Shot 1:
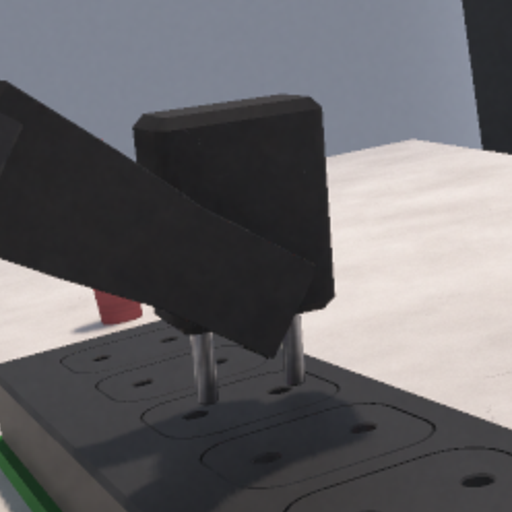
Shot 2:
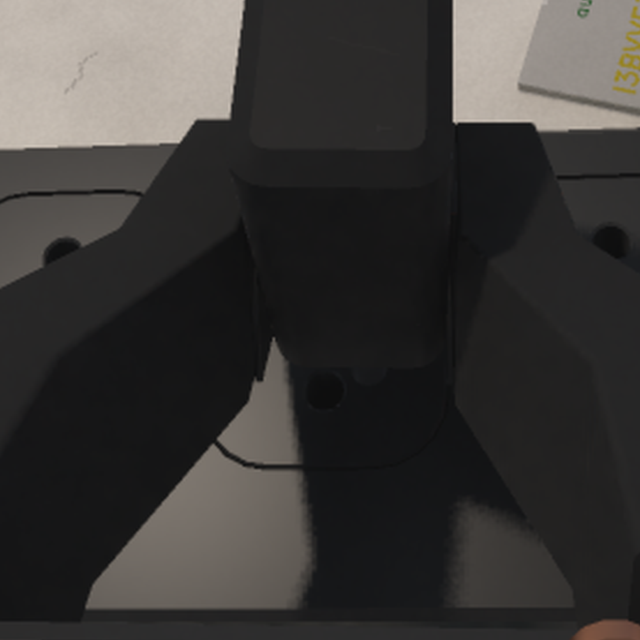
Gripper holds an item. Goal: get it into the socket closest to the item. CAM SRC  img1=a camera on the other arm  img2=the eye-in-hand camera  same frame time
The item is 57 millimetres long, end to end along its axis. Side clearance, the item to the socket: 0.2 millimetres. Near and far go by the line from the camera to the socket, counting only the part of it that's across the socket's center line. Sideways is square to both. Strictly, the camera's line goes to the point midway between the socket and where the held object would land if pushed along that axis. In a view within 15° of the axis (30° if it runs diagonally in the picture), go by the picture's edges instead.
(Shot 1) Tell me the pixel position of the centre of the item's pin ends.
(252, 392)

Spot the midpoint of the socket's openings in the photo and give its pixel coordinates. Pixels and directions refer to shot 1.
(238, 402)

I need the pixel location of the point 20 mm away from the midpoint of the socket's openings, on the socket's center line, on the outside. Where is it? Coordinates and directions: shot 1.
(219, 308)

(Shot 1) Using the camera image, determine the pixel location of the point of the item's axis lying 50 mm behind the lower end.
(229, 142)

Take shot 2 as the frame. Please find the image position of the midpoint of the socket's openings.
(328, 317)

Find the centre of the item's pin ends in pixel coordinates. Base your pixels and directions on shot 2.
(372, 298)

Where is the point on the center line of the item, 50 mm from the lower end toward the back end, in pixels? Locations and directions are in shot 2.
(350, 53)

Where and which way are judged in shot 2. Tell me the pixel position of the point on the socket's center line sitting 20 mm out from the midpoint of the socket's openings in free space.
(299, 253)

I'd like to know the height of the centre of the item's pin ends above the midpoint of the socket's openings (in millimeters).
2.9 mm

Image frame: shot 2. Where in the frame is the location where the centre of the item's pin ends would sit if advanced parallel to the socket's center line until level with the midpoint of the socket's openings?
(375, 307)

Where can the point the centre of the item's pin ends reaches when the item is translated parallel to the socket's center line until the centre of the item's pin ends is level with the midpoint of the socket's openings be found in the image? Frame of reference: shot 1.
(254, 406)

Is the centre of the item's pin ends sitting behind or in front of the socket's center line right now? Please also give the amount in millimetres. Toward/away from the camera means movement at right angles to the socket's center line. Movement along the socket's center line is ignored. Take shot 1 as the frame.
in front, 5.2 mm

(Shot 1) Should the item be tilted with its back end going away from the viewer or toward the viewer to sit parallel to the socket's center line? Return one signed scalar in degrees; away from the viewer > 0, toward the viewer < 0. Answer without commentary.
3

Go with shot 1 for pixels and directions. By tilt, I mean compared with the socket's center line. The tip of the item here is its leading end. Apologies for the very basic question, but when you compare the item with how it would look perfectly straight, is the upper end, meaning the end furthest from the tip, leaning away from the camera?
No

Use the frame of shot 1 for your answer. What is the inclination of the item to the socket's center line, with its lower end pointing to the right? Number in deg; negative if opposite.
-5

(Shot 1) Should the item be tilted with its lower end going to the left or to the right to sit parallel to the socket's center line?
right

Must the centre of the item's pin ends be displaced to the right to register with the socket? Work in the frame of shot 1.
no

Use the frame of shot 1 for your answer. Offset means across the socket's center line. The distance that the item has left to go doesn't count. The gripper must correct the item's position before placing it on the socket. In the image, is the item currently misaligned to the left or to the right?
To the right
